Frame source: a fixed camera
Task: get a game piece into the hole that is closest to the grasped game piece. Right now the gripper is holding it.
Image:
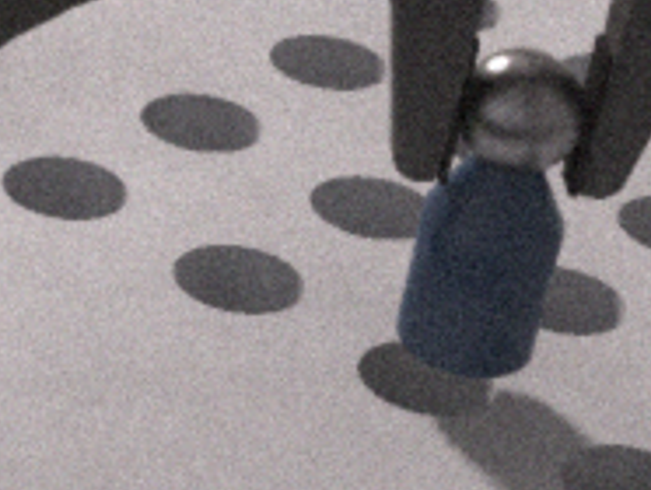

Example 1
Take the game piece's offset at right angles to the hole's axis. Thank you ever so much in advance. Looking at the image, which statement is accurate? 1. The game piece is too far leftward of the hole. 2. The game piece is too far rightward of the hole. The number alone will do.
2

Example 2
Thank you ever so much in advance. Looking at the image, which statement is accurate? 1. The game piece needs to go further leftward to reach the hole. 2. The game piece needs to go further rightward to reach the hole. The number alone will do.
1

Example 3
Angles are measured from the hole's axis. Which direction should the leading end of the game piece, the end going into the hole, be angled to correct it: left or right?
right

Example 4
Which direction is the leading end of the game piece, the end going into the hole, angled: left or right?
left
